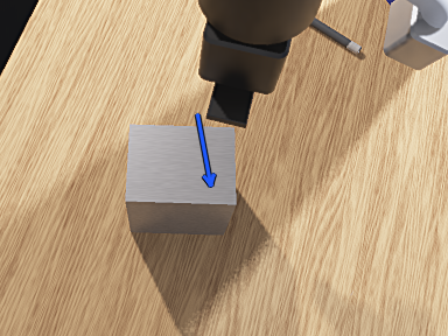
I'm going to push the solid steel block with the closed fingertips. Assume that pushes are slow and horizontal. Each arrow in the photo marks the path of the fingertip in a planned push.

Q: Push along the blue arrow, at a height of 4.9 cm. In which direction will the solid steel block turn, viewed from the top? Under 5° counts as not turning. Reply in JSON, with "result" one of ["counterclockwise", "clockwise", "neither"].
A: {"result": "clockwise"}
